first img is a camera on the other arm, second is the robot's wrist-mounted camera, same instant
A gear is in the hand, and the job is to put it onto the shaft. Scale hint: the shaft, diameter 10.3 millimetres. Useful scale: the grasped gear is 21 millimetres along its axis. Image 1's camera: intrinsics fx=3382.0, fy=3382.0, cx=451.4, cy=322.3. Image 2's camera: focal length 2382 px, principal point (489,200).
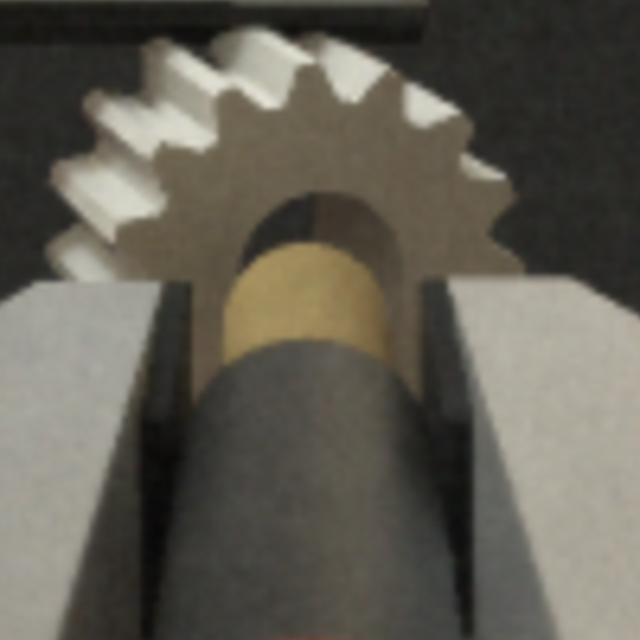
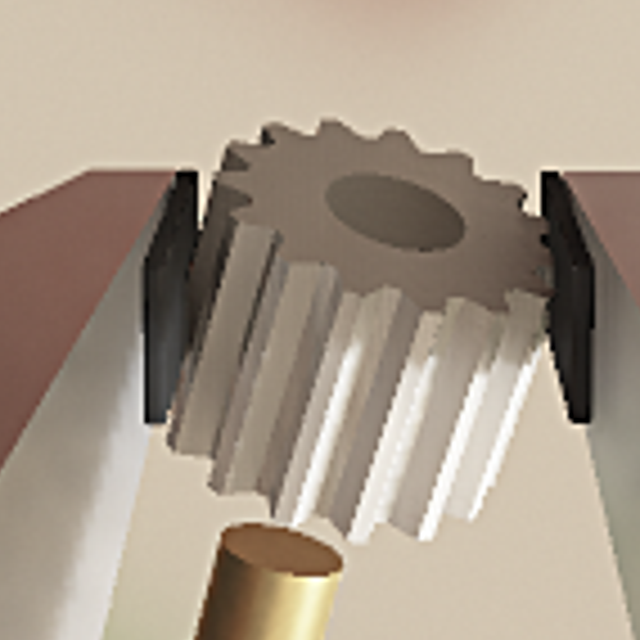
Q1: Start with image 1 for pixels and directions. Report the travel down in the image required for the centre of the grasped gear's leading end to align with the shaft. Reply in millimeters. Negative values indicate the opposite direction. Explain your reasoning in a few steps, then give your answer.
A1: Leading end at (321,275), shaft at (306,323)
Gap along the axis ≈ 10.3 mm
Pushed straight on, it lands at (322,308)
Its miss has a component of 15.5 px up in the image
Scale that way ≈ 15.62 px/mm
Offset = 15.5 / 15.62 = 1.0 mm
=> 1.0
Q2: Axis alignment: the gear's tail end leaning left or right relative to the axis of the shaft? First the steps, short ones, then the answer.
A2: Leading end at (321,275)
20 mm back along its center line: (245,215)
If it were straight, that would be at (319,220)
The difference has a component of 73.9 px left
At about 14.07 px/mm, that's 73.9 / 14.07 = 5.3 mm
Its tail end leans asin(5.3 / 20) = 15° that way, so its leading end points right
=> Left
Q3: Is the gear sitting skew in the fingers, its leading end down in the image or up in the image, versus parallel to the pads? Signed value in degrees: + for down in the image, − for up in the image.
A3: 15
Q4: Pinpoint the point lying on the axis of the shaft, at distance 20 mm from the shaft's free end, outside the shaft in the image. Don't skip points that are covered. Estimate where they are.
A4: (305,261)
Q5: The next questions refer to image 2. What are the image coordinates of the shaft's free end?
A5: (282,549)
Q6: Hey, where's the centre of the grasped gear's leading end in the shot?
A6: (325,432)
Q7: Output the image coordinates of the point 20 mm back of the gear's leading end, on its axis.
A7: (392,223)
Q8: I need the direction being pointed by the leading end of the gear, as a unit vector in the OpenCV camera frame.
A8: [-0.29, 0.85, 0.45]
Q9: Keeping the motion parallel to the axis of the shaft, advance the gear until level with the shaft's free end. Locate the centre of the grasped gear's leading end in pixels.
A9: (294,548)
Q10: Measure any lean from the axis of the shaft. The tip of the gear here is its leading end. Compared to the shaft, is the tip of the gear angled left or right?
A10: Left.
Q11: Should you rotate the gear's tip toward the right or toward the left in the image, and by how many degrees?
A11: Toward the right, 2°
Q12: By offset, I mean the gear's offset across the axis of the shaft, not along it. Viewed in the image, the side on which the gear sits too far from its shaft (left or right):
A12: Right
